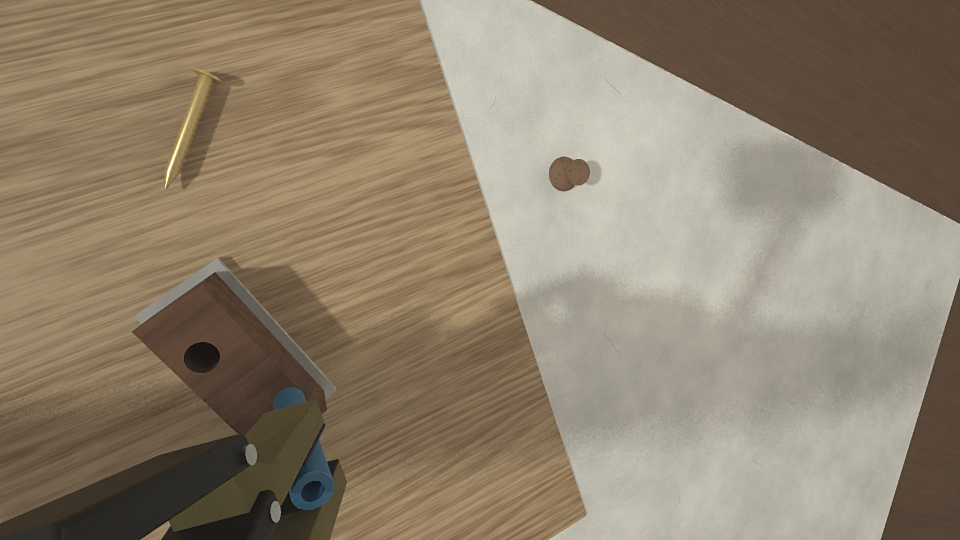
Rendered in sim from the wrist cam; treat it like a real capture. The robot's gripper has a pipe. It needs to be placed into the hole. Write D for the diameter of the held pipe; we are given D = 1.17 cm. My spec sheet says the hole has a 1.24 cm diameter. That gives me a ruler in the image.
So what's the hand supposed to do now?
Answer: Tilt the pipe's tail end 7° left, pivoting on its tip. Shift the pipe 34.8 mm left and 7.3 mm toward the camera. Then slide it straight in.
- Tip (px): (289, 401)
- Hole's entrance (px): (202, 357)
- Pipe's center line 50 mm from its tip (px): (306, 468)
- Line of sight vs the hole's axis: 18°
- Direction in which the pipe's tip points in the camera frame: [-0.45, -0.16, 0.88]
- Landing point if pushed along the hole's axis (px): (289, 390)
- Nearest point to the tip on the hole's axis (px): (196, 367)
